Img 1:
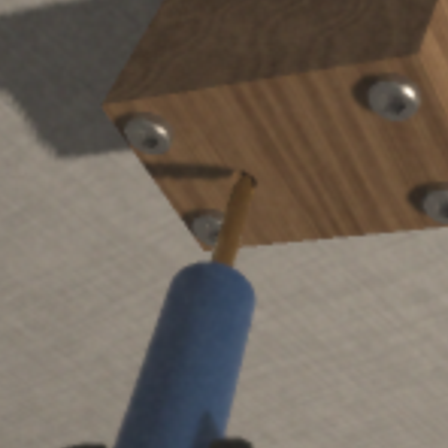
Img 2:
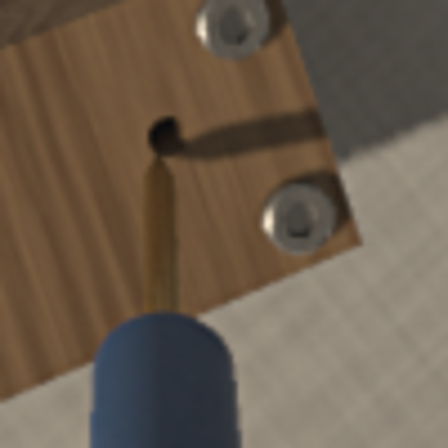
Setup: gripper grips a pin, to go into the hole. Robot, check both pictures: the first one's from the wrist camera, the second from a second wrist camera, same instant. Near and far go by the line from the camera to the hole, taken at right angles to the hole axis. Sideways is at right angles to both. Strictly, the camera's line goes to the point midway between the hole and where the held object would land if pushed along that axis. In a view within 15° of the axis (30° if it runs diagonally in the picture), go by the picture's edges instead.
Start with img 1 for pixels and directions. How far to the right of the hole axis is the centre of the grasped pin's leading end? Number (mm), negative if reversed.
0.2
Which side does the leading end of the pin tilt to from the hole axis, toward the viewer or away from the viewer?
Away
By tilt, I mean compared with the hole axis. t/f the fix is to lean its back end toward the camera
false
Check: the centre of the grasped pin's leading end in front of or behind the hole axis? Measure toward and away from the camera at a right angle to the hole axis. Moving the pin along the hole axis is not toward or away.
In front
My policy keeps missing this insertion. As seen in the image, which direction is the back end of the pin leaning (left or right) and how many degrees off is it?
Right, 4.2 degrees
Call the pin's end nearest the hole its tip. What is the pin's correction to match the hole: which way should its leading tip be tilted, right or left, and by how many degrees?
Right, 4.2 degrees
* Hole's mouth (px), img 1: x=243, y=180
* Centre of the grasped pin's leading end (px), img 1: x=247, y=174
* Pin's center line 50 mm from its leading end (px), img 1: x=184, y=393
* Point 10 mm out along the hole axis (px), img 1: x=221, y=230
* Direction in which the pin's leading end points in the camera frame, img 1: [0.00, -0.53, 0.85]
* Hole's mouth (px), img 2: x=167, y=137
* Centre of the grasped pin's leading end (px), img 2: x=157, y=156
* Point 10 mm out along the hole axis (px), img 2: x=194, y=163
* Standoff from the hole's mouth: 0.2 mm
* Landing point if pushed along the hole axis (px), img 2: x=157, y=155
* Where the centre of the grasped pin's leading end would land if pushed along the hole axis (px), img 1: x=248, y=173
